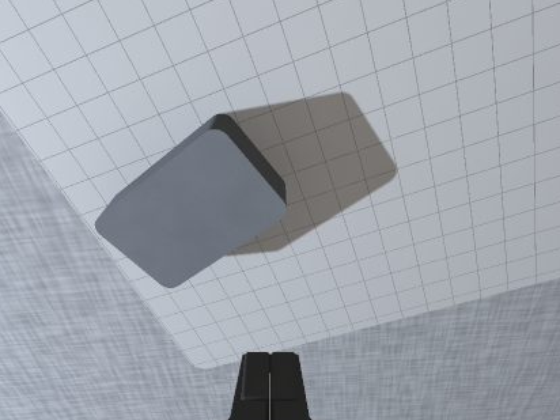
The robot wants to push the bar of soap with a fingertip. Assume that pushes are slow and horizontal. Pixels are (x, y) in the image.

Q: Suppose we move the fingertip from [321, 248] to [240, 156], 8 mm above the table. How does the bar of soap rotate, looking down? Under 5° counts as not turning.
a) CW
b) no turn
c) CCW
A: c
